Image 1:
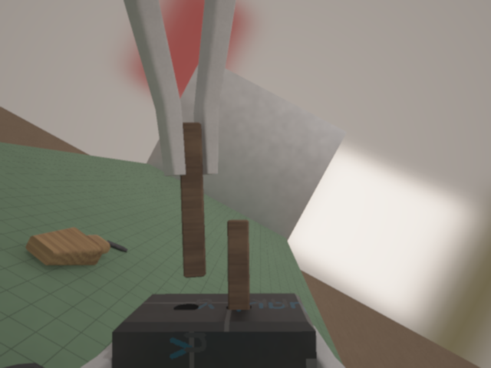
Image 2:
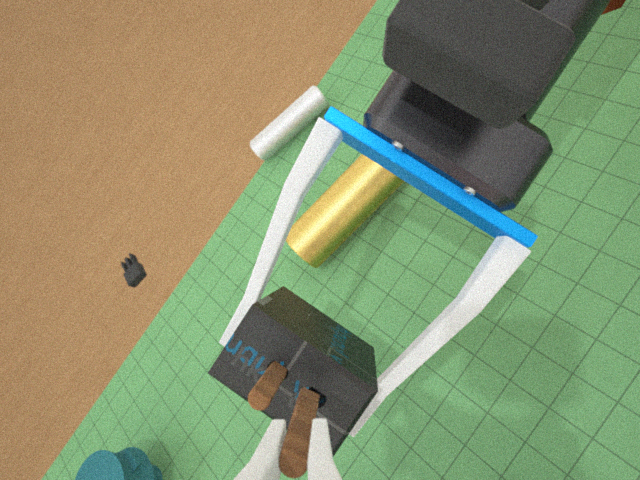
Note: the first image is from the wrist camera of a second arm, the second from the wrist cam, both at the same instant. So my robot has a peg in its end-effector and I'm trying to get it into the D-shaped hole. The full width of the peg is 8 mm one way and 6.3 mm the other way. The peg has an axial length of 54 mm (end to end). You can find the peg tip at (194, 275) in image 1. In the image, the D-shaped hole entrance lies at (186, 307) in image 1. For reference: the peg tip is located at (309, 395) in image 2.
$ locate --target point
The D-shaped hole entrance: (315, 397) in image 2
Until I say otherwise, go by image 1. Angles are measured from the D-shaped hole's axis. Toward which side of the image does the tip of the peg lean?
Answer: Right
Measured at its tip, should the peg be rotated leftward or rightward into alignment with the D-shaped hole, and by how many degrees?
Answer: Leftward, 1.7°
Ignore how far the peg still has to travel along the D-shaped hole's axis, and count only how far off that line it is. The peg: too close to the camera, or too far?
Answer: Too close
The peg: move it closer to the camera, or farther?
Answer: Farther
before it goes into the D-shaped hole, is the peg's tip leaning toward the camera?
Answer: no
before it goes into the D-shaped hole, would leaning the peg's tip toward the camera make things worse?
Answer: no
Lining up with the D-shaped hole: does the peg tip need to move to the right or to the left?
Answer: left
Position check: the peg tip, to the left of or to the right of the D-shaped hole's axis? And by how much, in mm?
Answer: right, 3.1 mm
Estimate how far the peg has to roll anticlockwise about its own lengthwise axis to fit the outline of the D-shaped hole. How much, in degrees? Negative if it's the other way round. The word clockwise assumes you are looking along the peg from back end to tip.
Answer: -7.6
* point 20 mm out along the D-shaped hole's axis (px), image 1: (186, 251)
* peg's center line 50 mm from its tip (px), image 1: (190, 134)
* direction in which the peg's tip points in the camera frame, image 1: [0.03, 1.00, 0.02]
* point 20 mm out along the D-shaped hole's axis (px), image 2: (309, 418)
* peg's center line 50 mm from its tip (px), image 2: (294, 456)
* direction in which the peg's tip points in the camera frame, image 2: [0.05, 0.05, 1.00]
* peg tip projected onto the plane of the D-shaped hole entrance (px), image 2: (312, 384)
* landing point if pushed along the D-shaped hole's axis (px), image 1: (195, 310)
